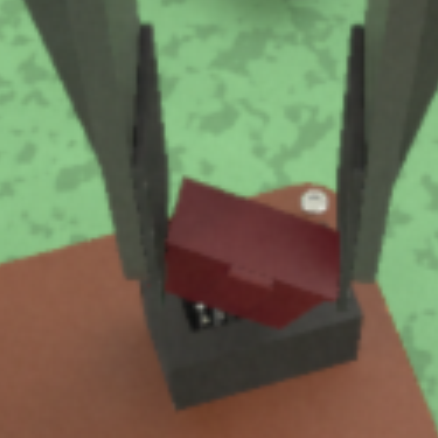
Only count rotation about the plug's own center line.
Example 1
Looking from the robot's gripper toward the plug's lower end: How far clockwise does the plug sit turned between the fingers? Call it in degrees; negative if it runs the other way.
14.9
